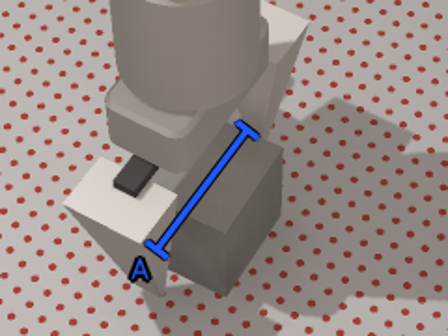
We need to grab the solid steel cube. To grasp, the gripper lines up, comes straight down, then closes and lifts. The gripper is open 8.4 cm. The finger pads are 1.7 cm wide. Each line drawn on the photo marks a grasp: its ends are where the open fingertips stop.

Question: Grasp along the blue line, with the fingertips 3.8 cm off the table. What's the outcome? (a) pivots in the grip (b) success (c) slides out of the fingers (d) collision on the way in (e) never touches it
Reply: b
